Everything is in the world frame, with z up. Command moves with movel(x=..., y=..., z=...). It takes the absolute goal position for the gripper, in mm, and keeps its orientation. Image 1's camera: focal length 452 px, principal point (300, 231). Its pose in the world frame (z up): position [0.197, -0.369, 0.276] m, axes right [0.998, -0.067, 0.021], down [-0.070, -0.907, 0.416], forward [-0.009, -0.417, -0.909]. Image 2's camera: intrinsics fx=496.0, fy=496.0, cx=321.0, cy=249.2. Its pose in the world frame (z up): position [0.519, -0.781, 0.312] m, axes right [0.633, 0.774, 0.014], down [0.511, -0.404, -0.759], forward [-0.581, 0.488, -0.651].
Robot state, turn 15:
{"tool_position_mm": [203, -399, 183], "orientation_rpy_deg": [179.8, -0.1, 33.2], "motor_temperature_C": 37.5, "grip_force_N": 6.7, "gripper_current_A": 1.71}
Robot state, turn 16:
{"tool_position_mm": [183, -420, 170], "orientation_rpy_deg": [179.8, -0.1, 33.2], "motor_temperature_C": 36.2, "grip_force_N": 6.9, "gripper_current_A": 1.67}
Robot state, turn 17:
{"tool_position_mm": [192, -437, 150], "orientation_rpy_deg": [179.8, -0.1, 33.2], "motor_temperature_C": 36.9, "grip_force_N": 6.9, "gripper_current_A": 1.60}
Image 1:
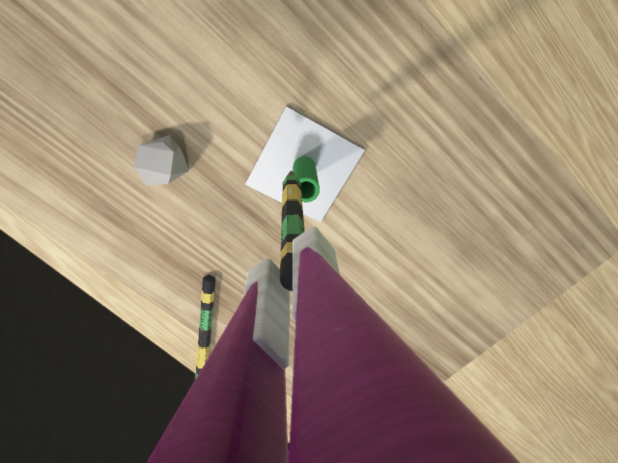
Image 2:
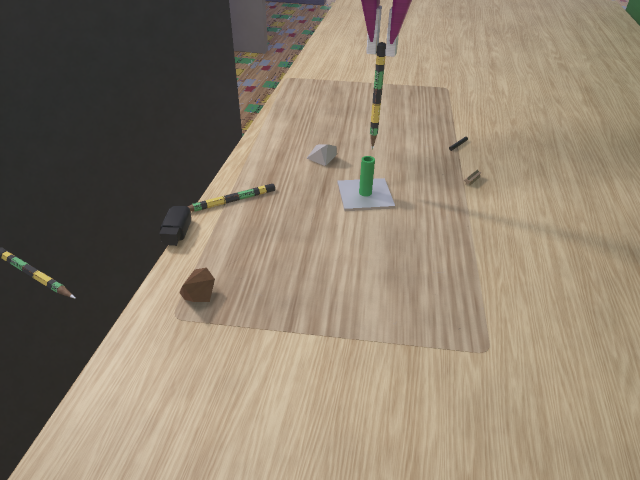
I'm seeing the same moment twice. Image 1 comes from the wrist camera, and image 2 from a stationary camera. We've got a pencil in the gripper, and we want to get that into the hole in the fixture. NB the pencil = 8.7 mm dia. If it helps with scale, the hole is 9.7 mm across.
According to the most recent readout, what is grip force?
6.9 N

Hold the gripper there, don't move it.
movel(x=192, y=-437, z=150)

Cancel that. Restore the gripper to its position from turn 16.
movel(x=183, y=-420, z=170)
